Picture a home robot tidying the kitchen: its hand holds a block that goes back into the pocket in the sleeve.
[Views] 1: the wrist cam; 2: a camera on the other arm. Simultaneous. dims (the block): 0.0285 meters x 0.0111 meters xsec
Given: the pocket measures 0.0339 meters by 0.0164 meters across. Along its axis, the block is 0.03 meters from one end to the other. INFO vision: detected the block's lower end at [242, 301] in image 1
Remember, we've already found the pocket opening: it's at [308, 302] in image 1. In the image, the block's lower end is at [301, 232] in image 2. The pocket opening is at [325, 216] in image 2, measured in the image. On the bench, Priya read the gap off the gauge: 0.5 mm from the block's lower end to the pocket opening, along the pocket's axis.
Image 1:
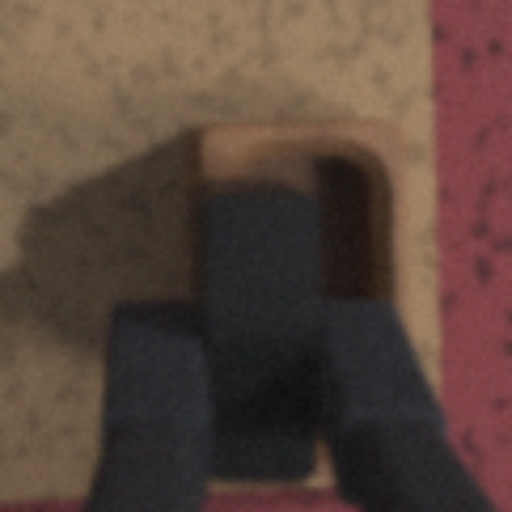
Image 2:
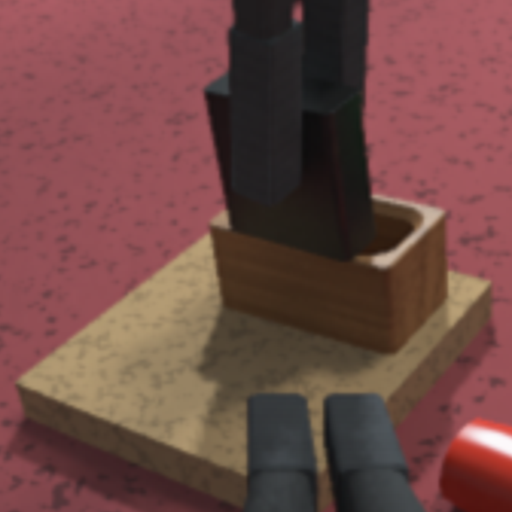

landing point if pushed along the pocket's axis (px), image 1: [242, 301]
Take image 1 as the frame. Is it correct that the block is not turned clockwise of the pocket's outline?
No
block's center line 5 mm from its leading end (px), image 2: [298, 209]
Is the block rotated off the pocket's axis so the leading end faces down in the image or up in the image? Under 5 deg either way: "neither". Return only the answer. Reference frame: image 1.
neither
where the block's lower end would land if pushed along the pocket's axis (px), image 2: [302, 234]
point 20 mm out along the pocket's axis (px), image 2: [315, 123]
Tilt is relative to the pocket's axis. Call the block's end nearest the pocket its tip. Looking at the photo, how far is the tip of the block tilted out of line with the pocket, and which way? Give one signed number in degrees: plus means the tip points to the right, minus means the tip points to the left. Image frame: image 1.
3.2°
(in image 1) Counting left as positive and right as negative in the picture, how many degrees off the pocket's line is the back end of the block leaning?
3.2°
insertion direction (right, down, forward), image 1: [-0.07, -0.03, 1.00]
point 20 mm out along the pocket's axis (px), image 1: [338, 324]
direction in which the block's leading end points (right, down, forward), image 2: [0.15, 0.81, 0.57]
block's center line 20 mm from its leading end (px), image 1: [255, 325]
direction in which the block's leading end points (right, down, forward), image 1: [-0.01, -0.04, 1.00]
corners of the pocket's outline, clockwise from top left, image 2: [231, 218], [278, 183], [422, 214], [379, 254]
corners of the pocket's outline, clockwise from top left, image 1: [233, 158], [374, 153], [382, 444], [242, 450]
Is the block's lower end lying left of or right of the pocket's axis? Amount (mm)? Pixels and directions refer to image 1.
7.7 mm left
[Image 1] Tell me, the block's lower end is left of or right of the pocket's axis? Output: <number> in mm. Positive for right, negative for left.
-7.7
